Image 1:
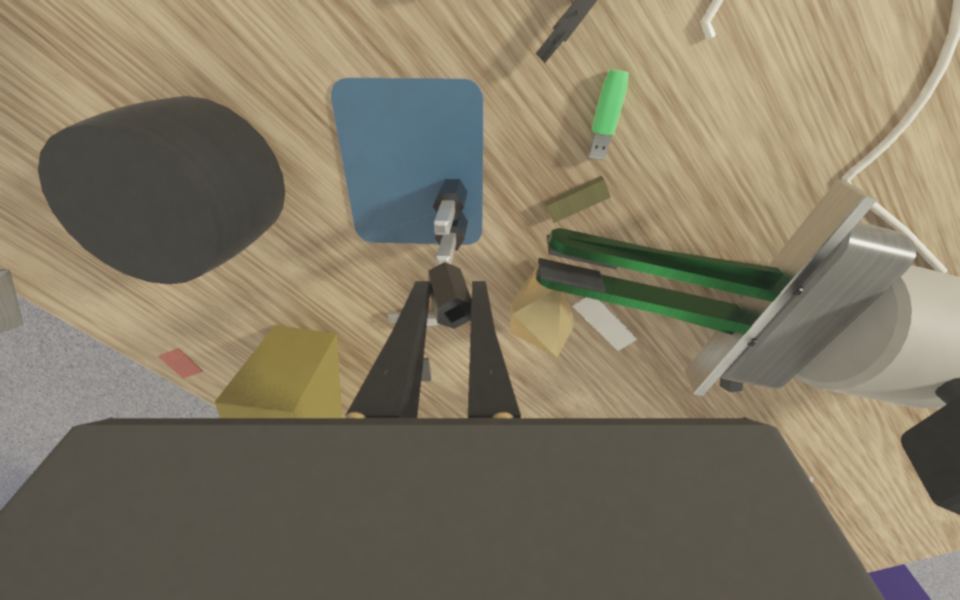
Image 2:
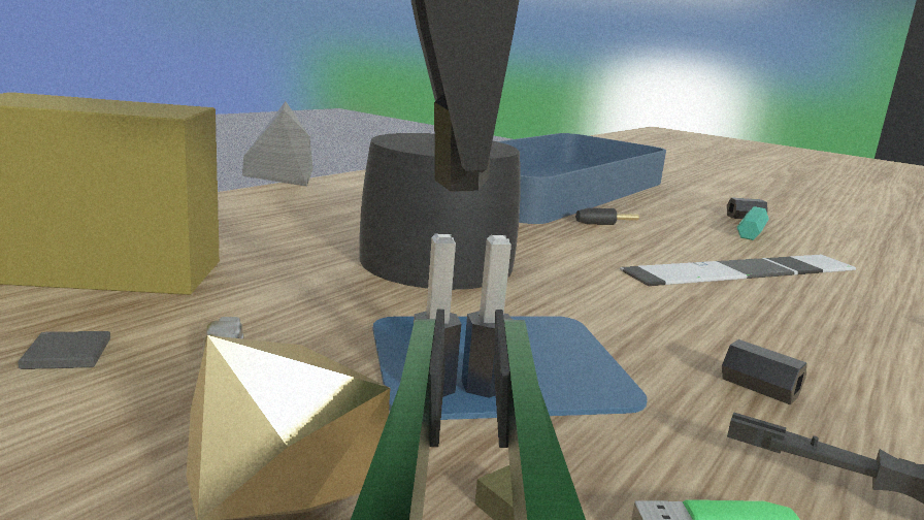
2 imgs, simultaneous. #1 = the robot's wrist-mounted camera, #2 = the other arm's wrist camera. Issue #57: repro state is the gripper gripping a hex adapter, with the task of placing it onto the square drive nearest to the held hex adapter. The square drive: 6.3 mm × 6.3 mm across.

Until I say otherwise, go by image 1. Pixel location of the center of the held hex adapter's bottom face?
(443, 276)
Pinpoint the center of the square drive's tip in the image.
(443, 263)
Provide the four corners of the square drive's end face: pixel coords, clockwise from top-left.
(437, 258), (448, 258), (448, 268), (437, 268)
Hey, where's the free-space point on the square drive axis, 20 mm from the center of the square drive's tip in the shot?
(437, 286)
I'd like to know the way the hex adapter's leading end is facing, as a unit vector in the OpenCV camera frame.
[-0.24, -0.63, 0.74]
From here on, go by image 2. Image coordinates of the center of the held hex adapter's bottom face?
(461, 179)
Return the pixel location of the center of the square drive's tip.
(444, 235)
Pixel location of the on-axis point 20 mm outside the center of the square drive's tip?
(449, 169)
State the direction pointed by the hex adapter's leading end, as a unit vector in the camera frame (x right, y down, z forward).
[-0.02, 0.81, 0.59]
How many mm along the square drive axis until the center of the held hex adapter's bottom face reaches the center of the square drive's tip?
17.7 mm
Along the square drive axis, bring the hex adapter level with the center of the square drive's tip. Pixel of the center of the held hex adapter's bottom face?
(456, 238)
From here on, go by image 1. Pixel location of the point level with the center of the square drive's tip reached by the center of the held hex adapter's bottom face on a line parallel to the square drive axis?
(448, 257)
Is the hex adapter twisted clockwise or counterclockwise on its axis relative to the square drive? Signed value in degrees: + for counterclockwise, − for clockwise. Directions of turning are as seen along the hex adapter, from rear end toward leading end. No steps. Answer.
25
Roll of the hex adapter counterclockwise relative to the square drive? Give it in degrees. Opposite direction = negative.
25
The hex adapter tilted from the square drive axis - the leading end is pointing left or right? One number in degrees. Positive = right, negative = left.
-18
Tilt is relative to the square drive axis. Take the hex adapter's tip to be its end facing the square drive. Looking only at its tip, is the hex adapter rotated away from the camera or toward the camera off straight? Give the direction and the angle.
Toward the camera, 2°
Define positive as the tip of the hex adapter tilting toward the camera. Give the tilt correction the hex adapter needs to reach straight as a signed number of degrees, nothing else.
-2
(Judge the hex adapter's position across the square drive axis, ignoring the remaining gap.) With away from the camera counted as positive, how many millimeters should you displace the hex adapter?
4.0 mm
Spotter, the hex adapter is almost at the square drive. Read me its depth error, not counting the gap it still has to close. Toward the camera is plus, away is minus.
+4.0 mm
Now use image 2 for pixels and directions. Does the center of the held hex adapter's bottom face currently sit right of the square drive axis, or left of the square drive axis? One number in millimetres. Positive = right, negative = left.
3.9
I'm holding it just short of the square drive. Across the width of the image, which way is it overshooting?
To the right.
